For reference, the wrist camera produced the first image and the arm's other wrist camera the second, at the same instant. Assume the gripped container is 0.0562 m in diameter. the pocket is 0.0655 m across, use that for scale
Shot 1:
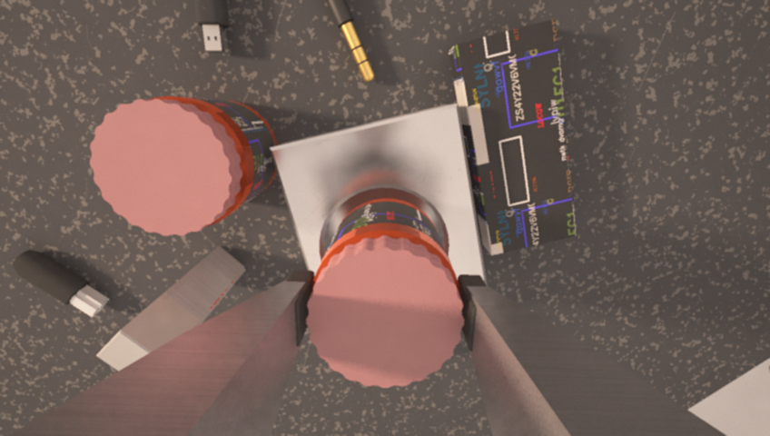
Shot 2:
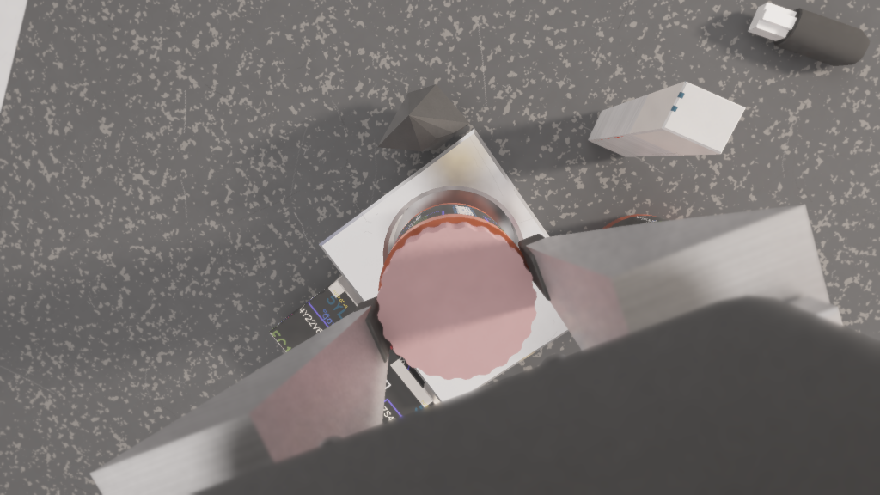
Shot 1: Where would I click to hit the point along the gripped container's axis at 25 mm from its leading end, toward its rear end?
[386, 269]

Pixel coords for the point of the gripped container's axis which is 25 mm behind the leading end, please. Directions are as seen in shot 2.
[453, 273]

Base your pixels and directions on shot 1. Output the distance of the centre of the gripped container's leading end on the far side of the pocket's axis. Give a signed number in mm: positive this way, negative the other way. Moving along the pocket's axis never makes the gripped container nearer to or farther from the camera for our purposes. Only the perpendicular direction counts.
0

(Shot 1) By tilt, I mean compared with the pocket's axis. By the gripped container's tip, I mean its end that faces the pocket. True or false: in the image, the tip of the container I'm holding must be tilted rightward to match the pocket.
False

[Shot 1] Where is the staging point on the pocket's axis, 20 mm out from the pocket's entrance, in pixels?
[385, 264]

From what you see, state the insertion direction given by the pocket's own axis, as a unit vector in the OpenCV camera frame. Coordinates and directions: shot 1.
[-0.02, -0.29, 0.96]

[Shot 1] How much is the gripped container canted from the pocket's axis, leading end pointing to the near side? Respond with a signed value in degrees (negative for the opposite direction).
-1

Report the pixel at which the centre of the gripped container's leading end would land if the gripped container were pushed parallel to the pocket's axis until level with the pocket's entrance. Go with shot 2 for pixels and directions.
[451, 259]

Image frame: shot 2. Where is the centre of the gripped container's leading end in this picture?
[451, 260]

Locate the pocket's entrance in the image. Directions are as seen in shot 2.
[453, 257]

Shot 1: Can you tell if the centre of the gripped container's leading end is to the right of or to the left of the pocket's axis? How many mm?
1 mm right

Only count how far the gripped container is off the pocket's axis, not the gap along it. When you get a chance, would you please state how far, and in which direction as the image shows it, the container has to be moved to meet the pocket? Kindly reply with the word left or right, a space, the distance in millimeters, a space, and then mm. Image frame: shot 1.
left 1 mm

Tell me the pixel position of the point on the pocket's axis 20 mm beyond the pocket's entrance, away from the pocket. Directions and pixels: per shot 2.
[453, 266]

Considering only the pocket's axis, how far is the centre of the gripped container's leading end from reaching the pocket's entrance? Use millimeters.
3 mm

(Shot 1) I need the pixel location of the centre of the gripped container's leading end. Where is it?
[386, 249]

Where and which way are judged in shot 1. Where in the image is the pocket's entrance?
[384, 248]

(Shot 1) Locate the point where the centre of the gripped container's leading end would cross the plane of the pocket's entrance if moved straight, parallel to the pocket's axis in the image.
[386, 247]
